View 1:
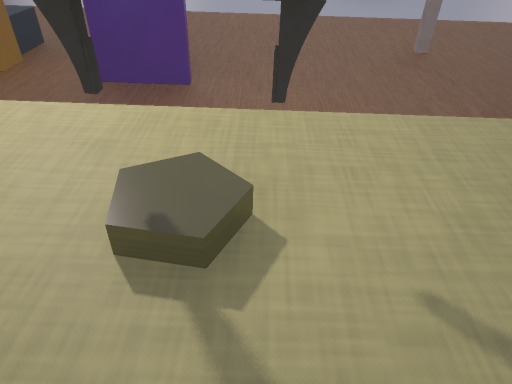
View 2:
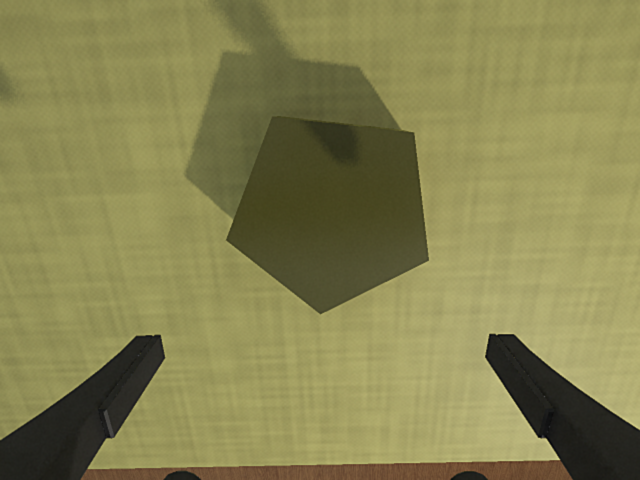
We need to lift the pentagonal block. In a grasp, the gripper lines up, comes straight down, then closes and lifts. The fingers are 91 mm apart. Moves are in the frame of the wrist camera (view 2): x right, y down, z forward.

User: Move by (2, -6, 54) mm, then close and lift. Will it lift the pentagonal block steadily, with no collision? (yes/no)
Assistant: no

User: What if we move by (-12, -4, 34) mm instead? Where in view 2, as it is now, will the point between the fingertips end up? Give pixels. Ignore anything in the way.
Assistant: (290, 306)

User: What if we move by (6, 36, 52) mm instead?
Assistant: (336, 393)

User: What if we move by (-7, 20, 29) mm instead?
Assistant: (302, 376)
